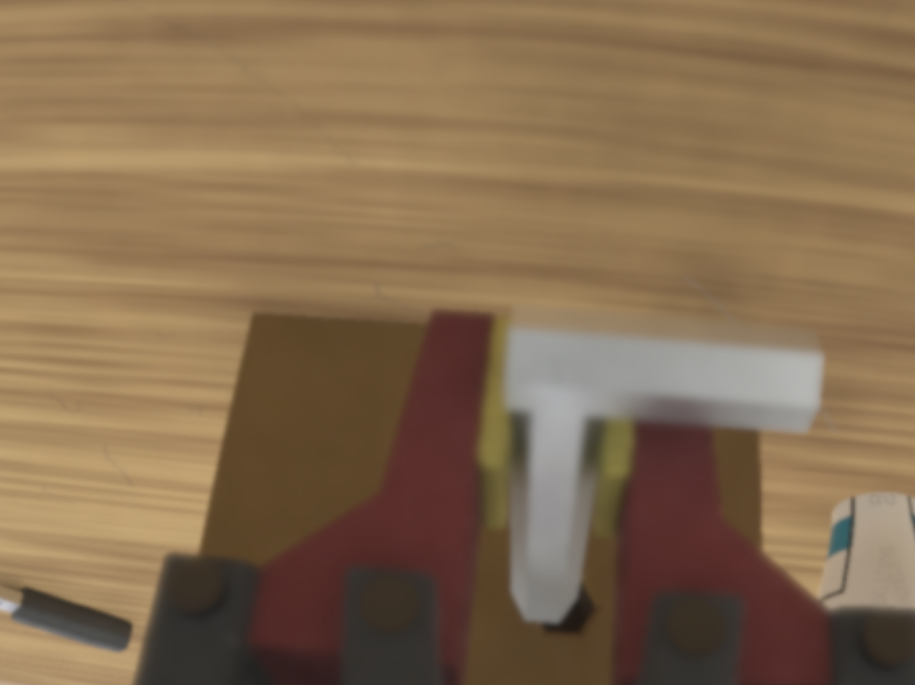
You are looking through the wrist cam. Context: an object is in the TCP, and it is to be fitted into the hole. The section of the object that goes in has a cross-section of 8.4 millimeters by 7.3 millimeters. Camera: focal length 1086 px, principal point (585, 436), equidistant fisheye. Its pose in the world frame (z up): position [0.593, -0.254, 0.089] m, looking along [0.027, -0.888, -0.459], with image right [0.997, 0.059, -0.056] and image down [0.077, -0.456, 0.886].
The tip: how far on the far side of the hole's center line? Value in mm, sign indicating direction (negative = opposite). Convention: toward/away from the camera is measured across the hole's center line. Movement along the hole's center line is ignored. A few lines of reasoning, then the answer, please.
Tip at (544, 595), hole at (563, 604)
Gap along the axis ≈ 5.3 mm
Pushed straight in, it lands at (543, 608)
Its miss has a component of 6.9 px towards the camera
Scale that way ≈ 7.11 px/mm
Offset = 6.9 / 7.11 = 1.0 mm
So: -1.0

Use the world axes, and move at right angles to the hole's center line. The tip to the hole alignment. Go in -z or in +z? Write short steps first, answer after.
Move right ≈ 2.6 mm, along [1.00, 0.00, 0.03]
Move away from the camera ≈ 1.0 mm, along [0.03, 0.00, -1.00]
z: 2.6 × 0.03 + 1.0 × -1.0 = -0.9 mm
So: -z

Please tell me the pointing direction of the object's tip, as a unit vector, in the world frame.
[0.00, -1.00, 0.00]

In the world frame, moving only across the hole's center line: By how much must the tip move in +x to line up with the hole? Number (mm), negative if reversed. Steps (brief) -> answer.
Move right ≈ 2.6 mm, along [1.00, 0.00, 0.03]
Move away from the camera ≈ 1.0 mm, along [0.03, 0.00, -1.00]
x: 2.6 × 1.0 + 1.0 × 0.03 = 2.6 mm
So: 2.6

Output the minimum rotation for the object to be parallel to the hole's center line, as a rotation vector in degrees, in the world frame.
[0, 0, 0]

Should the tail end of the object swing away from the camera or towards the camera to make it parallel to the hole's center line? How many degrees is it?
0°

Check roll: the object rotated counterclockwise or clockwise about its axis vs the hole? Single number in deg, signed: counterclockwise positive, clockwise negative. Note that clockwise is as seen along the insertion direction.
0
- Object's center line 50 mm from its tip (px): (558, 408)
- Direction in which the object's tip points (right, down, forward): [-0.06, 0.46, 0.89]
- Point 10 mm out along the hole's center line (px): (566, 578)
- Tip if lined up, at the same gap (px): (565, 590)
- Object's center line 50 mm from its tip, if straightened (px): (558, 409)
